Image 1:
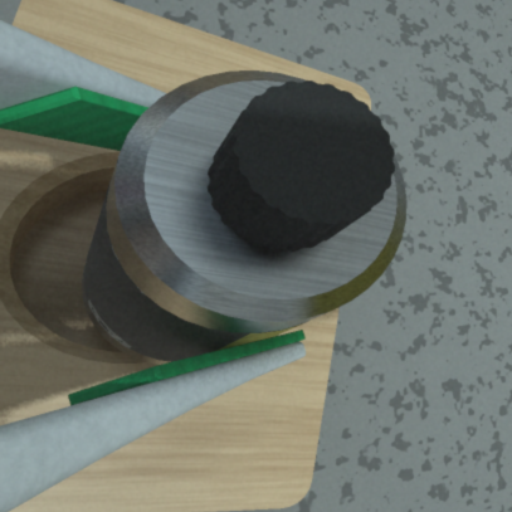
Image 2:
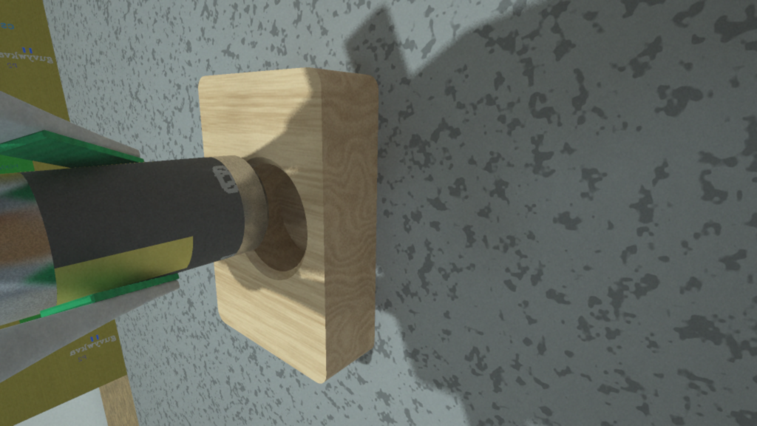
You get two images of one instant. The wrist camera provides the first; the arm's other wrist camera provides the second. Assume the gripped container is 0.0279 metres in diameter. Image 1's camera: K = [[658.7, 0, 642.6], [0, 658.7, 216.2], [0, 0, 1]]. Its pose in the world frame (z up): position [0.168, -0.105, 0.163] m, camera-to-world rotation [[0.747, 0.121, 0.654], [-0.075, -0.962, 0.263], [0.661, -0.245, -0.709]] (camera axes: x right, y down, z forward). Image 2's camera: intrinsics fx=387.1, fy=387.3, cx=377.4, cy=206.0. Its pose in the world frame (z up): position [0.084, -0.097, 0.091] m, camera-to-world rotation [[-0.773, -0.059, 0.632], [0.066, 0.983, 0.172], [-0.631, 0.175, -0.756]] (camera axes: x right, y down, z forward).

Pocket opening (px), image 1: (141, 253)
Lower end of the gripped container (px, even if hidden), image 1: (189, 283)
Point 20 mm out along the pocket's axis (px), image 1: (158, 225)
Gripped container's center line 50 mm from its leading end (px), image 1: (264, 207)
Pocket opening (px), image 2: (265, 219)
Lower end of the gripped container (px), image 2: (244, 202)
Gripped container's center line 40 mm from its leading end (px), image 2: (76, 234)
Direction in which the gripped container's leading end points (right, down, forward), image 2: [0.63, -0.17, 0.76]
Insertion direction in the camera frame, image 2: [0.63, -0.17, 0.76]
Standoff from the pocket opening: 2.0 mm
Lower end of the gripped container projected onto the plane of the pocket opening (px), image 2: (250, 201)
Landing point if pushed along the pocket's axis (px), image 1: (187, 285)

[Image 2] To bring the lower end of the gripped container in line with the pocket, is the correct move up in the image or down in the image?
Down

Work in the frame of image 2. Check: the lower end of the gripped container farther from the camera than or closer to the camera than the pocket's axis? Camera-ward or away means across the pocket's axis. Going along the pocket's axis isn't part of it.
Farther

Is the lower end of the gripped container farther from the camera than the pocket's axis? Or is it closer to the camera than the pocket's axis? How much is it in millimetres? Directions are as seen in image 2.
Farther, 5.8 mm
